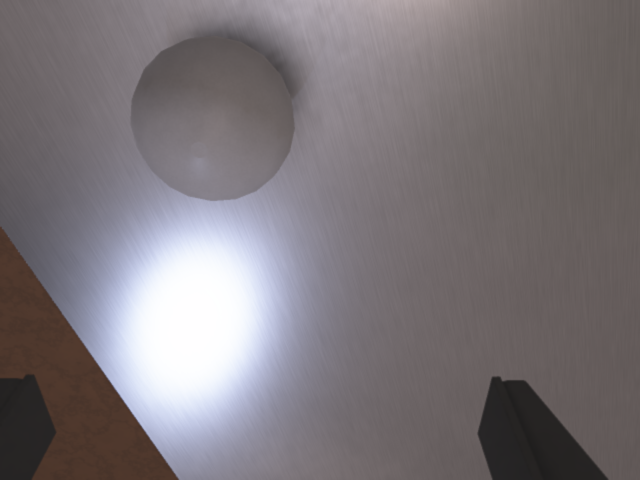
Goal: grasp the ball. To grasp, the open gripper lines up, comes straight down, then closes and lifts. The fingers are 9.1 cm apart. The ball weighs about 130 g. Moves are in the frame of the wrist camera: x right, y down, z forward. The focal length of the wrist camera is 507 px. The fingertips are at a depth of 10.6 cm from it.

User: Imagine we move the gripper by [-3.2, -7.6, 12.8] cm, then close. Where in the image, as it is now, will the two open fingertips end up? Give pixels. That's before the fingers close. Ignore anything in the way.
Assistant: [126, 149] and [323, 151]

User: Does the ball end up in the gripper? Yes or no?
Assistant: Yes
